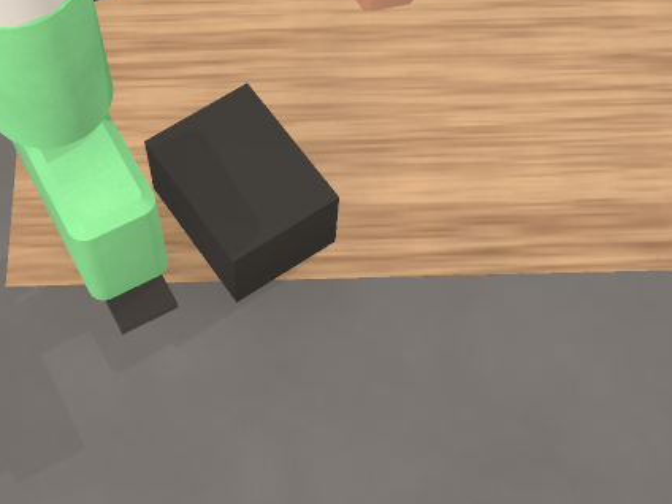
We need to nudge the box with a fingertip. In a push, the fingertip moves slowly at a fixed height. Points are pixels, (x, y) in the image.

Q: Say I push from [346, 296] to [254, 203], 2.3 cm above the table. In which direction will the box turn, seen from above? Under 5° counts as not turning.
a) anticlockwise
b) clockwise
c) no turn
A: c
